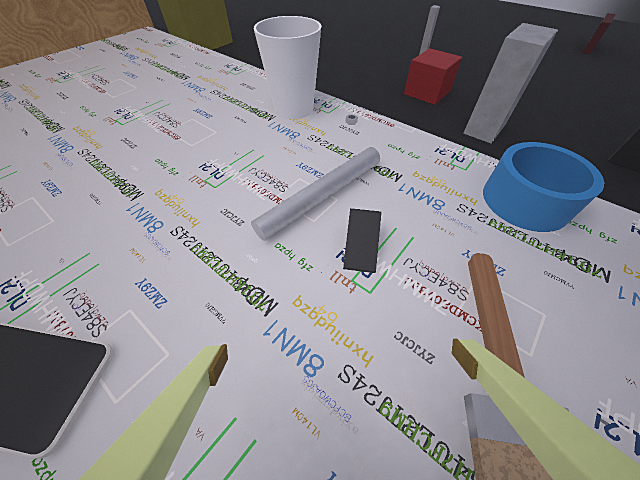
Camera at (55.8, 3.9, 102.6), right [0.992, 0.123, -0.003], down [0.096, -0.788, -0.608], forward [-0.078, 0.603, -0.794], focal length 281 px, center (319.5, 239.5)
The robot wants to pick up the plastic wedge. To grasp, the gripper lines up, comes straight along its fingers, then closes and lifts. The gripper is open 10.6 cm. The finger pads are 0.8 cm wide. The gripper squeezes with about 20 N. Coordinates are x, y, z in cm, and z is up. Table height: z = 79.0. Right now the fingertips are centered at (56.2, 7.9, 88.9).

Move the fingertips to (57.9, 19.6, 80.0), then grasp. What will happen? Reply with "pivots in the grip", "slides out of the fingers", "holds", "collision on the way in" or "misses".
slides out of the fingers

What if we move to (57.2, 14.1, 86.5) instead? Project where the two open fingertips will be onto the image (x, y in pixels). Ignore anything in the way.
(281, 269) and (439, 266)

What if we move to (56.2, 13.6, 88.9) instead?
(258, 253) and (436, 249)
